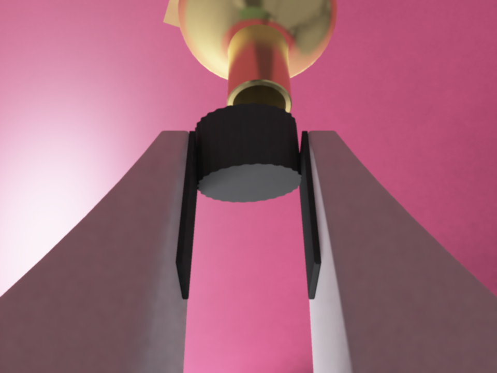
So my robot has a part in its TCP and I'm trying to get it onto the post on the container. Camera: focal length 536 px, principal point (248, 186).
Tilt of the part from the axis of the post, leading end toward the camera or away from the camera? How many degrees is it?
Toward, 20°
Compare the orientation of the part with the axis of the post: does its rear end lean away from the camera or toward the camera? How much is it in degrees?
Away, 20°
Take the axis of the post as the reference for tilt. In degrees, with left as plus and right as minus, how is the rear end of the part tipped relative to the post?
-4°
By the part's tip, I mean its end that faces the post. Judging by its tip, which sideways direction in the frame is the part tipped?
Left
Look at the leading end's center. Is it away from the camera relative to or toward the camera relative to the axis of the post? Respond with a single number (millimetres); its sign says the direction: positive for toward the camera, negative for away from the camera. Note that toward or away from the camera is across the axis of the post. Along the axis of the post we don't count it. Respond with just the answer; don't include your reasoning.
0.5
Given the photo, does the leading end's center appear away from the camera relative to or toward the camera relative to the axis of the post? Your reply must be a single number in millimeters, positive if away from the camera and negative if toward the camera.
-0.5
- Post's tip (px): (259, 106)
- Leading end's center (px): (245, 128)
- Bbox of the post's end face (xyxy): [226, 80, 291, 130]
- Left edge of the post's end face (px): (226, 106)
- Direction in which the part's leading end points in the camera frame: [-0.07, -0.93, 0.36]
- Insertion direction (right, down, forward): [0.00, -0.75, 0.66]
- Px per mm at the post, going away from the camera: 4.0
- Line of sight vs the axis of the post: 40°
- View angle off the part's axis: 63°
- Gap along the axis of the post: 6.7 mm
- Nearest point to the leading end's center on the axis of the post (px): (259, 130)
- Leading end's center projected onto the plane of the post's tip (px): (245, 104)
